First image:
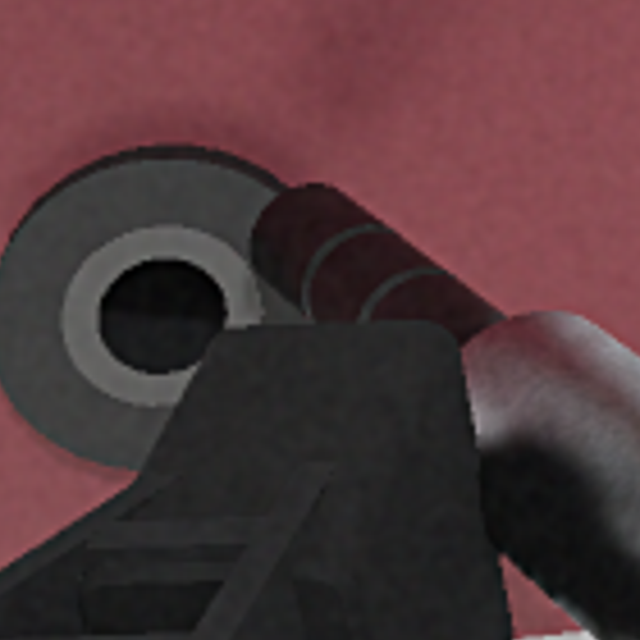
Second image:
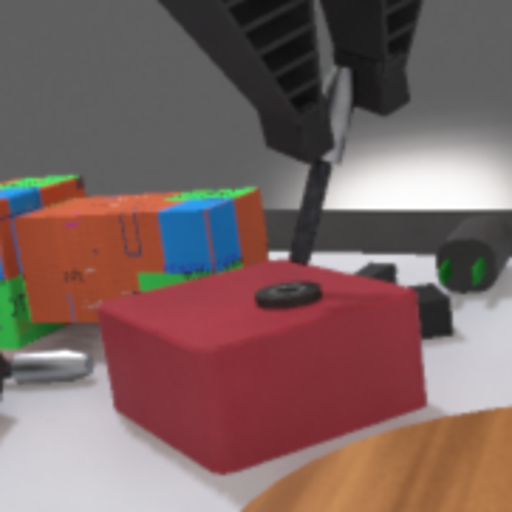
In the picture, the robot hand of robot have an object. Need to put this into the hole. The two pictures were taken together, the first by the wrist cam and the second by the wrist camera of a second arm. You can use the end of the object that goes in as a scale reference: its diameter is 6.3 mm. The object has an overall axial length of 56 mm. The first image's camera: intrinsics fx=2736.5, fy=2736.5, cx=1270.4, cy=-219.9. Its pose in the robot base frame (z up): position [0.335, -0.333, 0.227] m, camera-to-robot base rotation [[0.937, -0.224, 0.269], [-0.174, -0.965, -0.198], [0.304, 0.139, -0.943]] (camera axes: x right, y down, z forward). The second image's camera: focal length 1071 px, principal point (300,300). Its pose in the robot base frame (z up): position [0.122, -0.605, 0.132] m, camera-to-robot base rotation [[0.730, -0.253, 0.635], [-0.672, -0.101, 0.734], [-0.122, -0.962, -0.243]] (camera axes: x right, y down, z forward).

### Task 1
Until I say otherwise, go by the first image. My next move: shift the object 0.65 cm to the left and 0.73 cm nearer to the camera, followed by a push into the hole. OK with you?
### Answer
No. That move goes the wrong way. Tilt the object's rear end 22 deg to the left, pivoting on its tip. Shift the object 0.65 cm to the left and 0.73 cm further from the camera. Then push it straight in.
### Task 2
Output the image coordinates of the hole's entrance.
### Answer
(163,316)
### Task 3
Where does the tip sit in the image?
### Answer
(299,232)
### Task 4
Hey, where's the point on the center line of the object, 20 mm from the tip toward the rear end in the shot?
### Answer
(442,348)
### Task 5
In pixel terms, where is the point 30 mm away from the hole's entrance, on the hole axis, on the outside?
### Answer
(113,520)
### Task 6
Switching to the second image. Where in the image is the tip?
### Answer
(298,263)
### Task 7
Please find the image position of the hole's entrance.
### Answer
(287,290)
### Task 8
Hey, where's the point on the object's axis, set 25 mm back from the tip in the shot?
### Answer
(318,178)
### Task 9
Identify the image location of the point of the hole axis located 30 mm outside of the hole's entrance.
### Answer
(273,183)
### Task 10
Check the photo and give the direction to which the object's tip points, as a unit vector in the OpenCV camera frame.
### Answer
[-0.23, 0.97, 0.09]
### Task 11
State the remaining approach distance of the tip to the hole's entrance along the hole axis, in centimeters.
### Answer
0.51 cm
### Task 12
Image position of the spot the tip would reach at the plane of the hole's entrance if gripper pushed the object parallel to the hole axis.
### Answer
(300,281)
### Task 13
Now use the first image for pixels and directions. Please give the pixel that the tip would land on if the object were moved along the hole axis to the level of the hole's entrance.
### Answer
(302,206)
